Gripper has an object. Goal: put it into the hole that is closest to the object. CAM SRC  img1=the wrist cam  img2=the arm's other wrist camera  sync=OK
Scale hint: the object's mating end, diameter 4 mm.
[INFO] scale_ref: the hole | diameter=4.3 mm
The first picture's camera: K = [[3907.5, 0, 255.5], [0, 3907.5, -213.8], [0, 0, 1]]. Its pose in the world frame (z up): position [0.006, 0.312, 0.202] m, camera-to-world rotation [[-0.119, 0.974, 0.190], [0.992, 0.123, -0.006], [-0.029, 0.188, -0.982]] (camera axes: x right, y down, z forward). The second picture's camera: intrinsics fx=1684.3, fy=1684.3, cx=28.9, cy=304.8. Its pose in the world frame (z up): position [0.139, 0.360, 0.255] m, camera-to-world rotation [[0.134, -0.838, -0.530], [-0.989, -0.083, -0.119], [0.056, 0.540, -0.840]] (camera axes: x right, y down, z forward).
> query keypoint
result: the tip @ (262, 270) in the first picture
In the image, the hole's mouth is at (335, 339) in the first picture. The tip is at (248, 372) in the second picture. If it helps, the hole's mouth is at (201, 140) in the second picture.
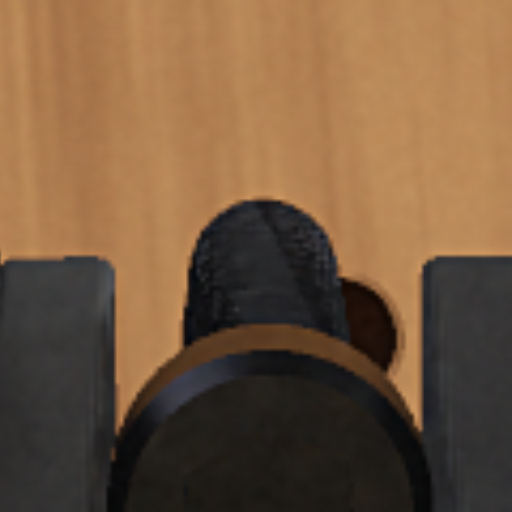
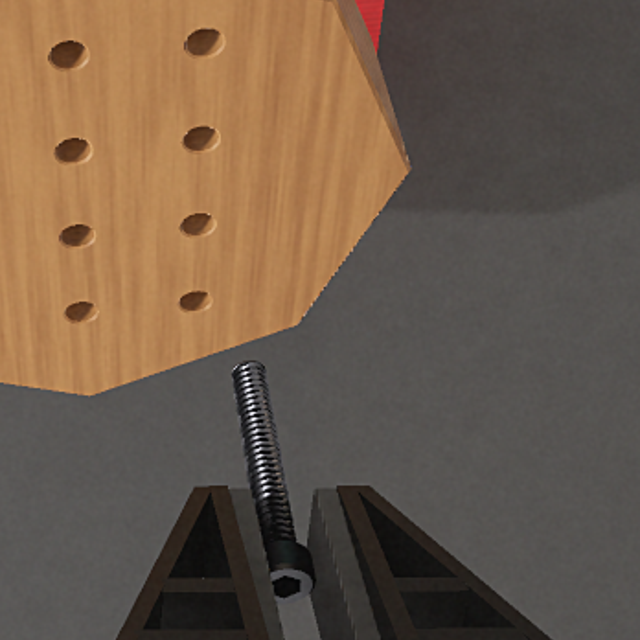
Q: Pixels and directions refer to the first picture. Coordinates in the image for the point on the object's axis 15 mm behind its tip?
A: (265, 372)

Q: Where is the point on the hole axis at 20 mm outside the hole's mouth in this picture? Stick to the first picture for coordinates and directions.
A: (311, 351)

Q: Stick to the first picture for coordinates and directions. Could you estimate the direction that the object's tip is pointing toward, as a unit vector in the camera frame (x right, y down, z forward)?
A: [0.00, -0.03, 1.00]

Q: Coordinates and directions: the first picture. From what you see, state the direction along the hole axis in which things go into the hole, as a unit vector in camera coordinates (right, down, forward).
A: [0.06, 0.12, 0.99]

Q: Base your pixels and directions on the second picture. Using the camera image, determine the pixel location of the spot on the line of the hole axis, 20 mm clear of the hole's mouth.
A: (225, 263)

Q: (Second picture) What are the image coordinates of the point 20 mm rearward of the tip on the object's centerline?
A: (271, 508)

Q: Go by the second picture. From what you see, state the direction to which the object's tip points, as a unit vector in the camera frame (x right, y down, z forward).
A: [-0.02, -0.67, 0.74]

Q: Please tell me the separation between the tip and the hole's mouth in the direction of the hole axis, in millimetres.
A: 33.8 mm

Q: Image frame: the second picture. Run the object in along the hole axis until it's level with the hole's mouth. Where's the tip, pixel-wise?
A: (205, 154)

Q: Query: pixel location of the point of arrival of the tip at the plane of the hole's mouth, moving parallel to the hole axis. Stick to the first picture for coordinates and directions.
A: (314, 268)

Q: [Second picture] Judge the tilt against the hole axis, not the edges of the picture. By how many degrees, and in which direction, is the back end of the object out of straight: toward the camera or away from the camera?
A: 9°, toward the camera

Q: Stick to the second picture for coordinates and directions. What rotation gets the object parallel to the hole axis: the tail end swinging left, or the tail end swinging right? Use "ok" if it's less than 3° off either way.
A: ok

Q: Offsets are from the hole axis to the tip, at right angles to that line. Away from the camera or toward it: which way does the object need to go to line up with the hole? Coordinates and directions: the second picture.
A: toward
